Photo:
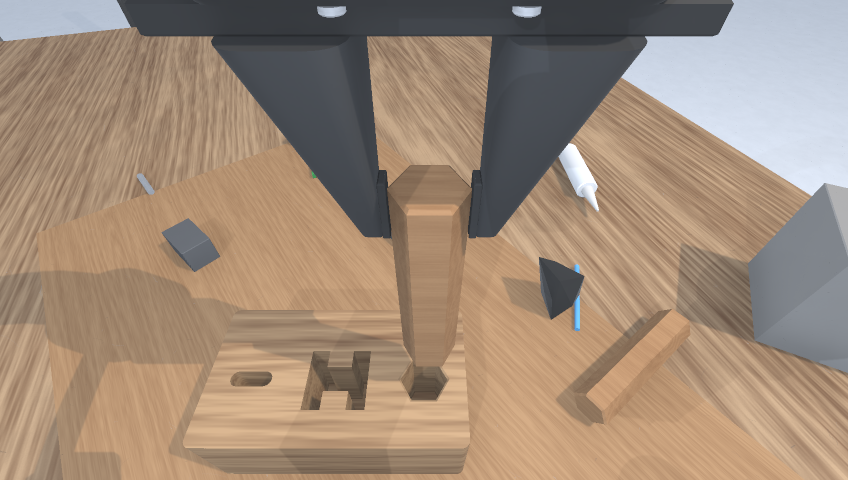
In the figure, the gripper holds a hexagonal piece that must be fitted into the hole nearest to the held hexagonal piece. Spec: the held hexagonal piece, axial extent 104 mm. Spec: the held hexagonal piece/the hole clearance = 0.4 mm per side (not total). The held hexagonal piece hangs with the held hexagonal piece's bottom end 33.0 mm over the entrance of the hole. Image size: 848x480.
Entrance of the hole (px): (423, 378)
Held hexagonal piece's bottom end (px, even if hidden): (429, 346)
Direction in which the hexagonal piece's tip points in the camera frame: [0.00, 0.65, 0.76]

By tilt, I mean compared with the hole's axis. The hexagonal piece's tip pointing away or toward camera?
away

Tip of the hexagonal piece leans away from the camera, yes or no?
Yes

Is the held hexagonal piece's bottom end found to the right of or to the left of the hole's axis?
Right

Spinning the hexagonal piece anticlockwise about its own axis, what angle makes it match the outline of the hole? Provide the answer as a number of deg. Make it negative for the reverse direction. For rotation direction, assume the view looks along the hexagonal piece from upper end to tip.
0

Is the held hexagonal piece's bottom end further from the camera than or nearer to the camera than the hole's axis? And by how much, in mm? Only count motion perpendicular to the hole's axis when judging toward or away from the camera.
2.5 mm further
